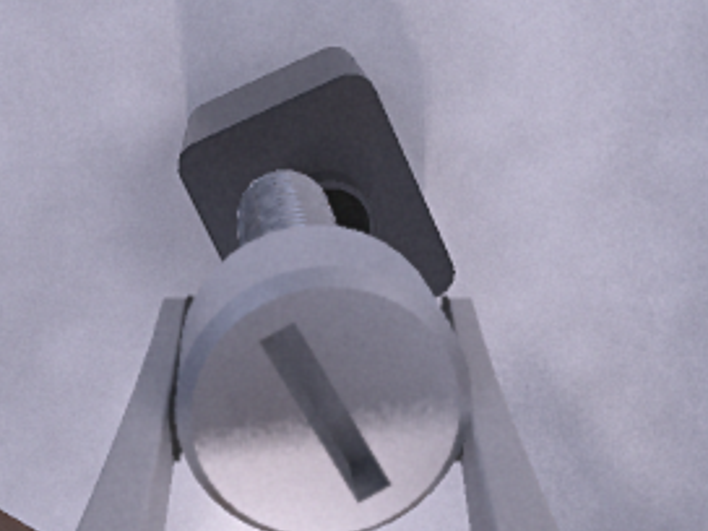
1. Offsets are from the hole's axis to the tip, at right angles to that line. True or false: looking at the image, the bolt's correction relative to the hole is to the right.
True
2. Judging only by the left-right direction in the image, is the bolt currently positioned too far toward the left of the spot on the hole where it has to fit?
Yes
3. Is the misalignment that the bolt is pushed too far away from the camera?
No
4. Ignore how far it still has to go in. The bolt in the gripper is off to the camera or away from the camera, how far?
To the camera, 17.5 mm.
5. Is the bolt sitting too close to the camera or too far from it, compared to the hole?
Too close
